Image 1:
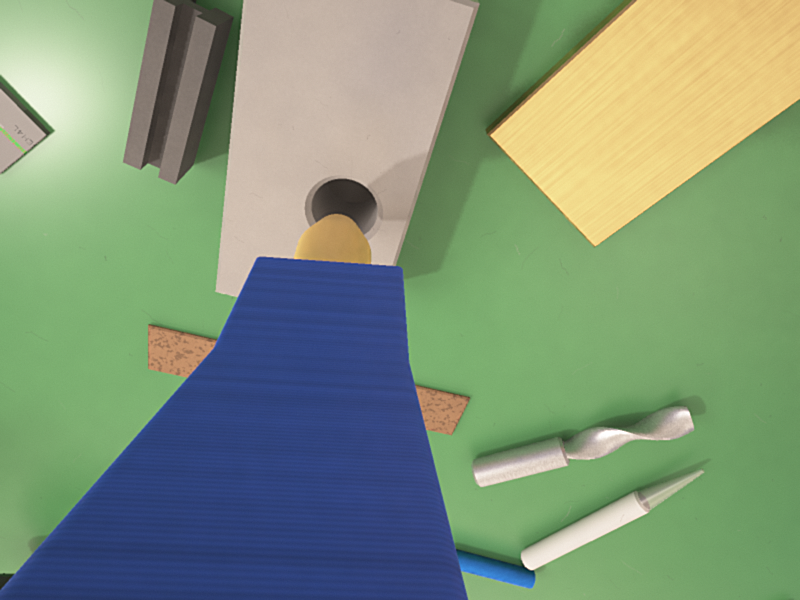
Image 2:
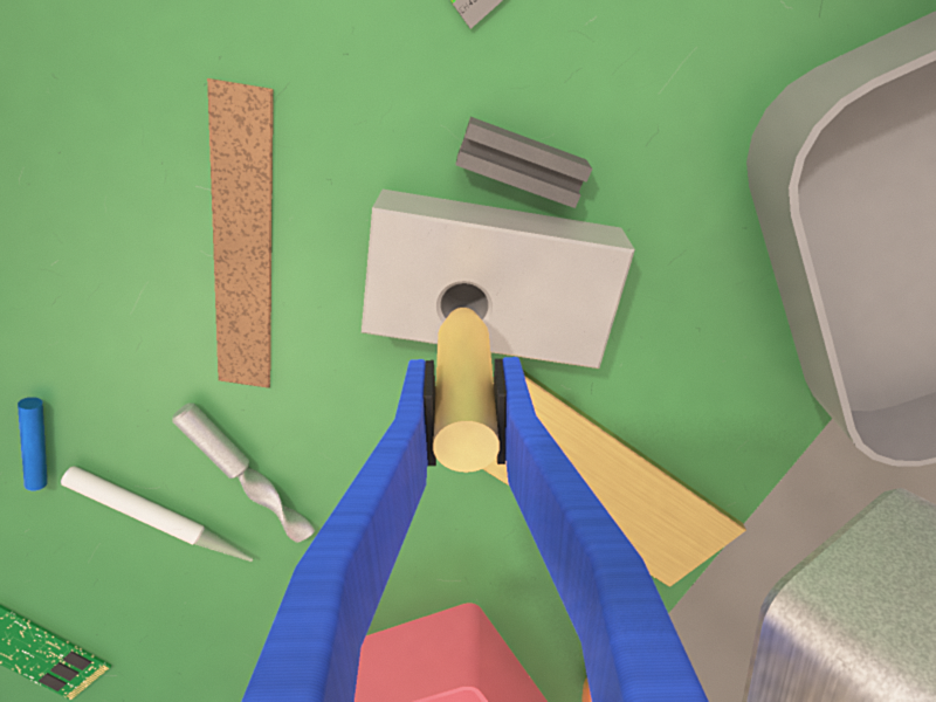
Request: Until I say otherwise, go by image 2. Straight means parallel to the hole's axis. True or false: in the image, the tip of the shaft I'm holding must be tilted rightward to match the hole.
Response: True
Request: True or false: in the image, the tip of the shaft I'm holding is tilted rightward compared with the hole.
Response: False
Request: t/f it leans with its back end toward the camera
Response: false
